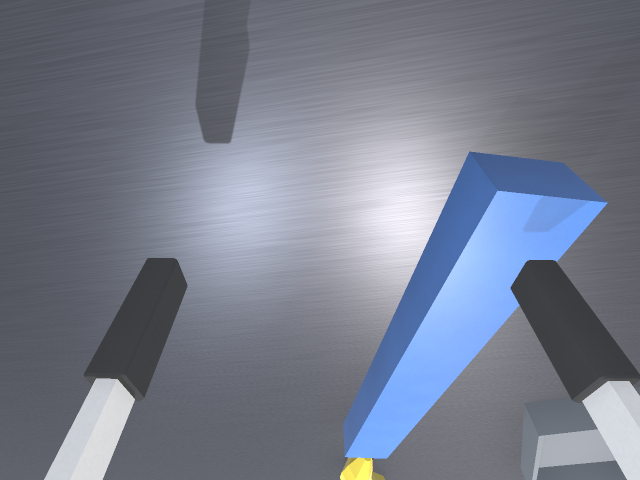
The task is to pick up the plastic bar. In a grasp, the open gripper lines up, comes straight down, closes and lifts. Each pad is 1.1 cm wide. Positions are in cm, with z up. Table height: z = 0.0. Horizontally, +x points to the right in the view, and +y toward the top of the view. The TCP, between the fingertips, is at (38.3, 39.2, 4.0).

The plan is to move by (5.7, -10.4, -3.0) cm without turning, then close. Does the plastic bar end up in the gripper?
Yes.

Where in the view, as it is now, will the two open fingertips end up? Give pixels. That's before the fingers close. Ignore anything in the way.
(345, 354) and (520, 355)

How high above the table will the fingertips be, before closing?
1.0 cm

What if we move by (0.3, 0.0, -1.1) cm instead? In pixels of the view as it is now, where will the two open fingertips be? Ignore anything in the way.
(204, 248) and (513, 250)

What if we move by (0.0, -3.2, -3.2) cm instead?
(225, 268) and (456, 269)

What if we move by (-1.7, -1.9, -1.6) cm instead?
(165, 274) and (434, 276)

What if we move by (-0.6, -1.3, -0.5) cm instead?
(182, 286) and (478, 288)

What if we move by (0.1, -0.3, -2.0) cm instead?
(207, 237) and (492, 239)
